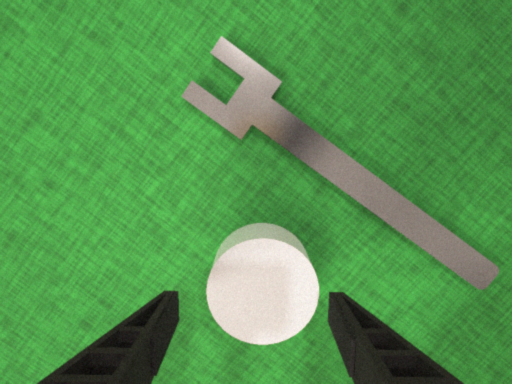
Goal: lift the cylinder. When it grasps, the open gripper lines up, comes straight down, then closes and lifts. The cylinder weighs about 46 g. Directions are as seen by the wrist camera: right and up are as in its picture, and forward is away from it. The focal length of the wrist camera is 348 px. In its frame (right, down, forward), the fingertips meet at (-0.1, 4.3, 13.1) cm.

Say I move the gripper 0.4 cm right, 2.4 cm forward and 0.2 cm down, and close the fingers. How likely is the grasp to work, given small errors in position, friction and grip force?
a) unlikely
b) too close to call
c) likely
b

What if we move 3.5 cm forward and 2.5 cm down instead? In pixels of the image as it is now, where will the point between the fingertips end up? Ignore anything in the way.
(254, 333)

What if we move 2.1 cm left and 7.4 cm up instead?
(197, 110)

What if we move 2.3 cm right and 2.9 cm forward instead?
(305, 285)

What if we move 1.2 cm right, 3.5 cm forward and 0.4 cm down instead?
(278, 290)

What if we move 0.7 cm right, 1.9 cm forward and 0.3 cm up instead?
(270, 284)
